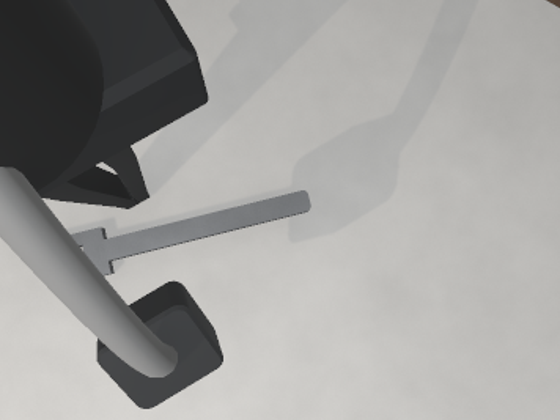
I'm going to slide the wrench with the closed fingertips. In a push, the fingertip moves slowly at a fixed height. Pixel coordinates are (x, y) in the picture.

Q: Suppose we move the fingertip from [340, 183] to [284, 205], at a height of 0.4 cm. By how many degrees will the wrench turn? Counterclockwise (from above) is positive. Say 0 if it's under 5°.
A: 0
